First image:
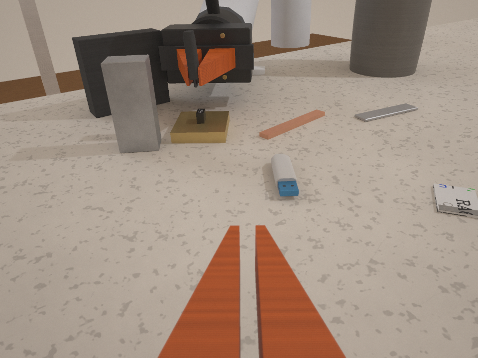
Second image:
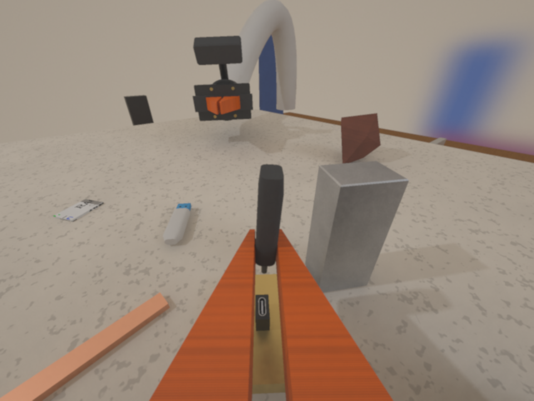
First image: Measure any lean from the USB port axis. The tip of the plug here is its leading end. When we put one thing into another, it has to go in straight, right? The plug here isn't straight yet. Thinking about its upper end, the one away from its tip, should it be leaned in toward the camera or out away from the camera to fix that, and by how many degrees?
In toward the camera, 2 degrees.
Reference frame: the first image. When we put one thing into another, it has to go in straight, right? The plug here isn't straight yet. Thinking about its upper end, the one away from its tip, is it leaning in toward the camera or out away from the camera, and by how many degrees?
Out away from the camera, 2 degrees.
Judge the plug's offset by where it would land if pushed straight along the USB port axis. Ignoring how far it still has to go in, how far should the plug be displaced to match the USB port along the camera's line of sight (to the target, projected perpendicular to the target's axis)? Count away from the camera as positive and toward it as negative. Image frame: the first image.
+3.5 mm
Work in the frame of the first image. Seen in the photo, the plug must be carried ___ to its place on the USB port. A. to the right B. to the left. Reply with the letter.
A
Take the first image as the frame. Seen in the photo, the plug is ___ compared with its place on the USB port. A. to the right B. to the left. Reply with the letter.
B
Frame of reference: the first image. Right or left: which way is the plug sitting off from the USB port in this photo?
left
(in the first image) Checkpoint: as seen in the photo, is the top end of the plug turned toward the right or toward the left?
left
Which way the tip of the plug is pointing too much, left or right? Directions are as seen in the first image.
It points too much to the right.
